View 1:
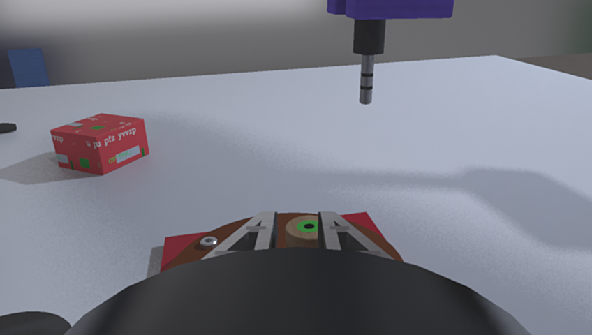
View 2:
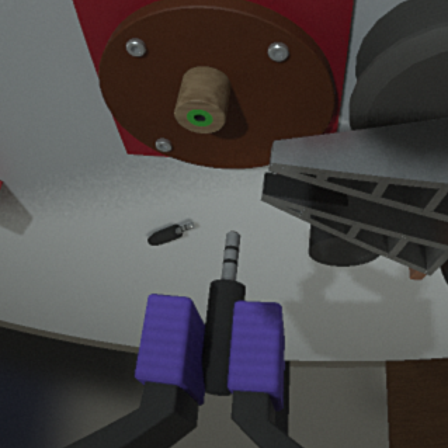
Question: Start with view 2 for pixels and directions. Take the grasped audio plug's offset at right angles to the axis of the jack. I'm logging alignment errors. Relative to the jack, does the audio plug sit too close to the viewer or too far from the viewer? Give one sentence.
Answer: It sits too close to the viewer.

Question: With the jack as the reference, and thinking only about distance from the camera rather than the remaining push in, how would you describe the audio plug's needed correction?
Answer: Further from the camera

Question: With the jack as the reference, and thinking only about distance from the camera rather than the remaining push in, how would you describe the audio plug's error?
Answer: Closer to the camera than the target

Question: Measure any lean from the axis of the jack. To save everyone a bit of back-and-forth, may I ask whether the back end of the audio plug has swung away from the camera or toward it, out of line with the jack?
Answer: Toward

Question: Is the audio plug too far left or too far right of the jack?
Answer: right

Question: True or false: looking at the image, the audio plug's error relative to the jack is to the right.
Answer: True

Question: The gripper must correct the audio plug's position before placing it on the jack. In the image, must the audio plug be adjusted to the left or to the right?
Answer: To the left
